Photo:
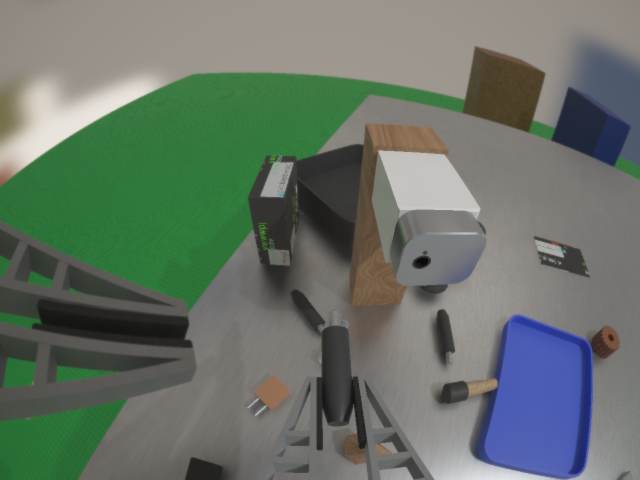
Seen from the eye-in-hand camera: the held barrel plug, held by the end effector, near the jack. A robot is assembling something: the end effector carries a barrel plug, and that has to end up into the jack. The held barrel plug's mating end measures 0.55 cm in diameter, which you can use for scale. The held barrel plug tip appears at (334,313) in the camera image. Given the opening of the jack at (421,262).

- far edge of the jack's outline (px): (421,267)
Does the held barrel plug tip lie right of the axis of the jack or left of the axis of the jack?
left
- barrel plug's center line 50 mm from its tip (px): (338,419)
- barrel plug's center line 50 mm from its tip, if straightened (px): (337,421)
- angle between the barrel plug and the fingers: 17.7°
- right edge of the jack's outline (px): (428,261)
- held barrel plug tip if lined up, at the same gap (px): (425,274)
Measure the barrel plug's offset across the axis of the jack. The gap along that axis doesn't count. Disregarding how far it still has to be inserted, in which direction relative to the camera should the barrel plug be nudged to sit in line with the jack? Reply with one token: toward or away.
toward
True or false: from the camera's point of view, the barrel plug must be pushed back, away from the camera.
False
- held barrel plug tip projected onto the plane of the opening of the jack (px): (333,301)
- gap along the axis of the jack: 7 mm
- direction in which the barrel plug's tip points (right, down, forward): [0.00, -0.61, 0.79]
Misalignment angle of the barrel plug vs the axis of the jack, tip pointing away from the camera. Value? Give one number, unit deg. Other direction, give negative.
4.3
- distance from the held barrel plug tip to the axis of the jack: 45 mm
